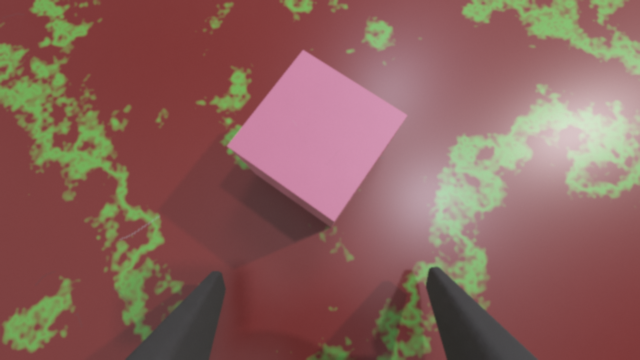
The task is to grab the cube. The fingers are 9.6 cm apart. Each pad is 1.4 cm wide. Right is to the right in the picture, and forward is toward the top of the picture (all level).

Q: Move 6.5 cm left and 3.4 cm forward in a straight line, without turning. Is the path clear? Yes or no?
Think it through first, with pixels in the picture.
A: Path of the gripper's tip: (325, 278) to (193, 207)
Height above the table: 1.5 cm to 1.5 cm
After 4.9 cm, a finger hits the cube at (336, 218).
Answer: No
